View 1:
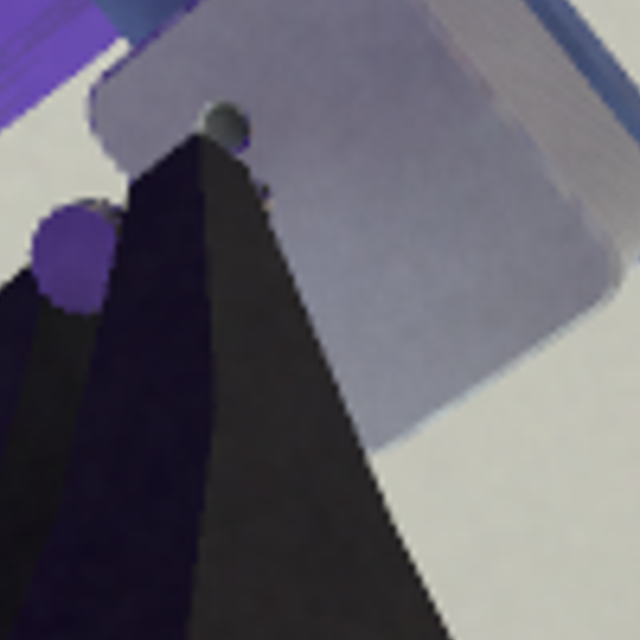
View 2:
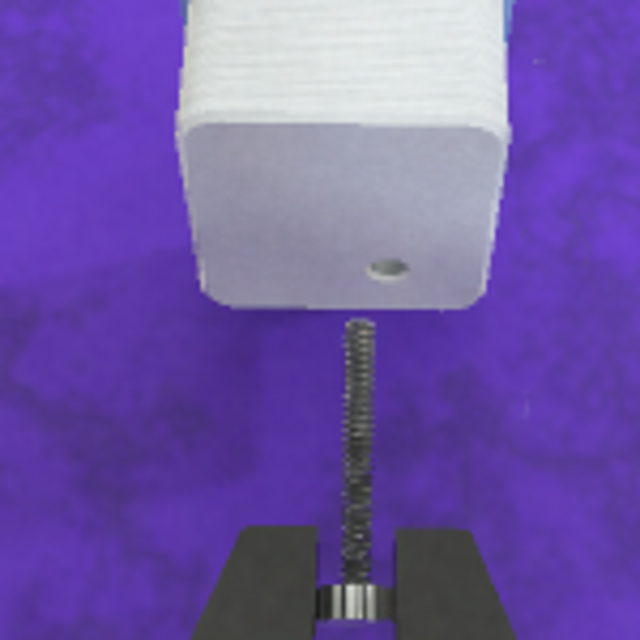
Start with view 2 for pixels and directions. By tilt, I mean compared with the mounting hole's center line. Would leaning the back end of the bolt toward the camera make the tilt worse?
No

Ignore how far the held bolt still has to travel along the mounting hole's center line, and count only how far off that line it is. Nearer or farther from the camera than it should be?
nearer

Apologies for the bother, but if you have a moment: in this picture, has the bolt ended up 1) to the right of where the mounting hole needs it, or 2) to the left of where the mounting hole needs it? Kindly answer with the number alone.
2

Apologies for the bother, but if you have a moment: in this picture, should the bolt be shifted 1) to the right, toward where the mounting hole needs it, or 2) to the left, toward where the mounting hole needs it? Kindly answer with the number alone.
1
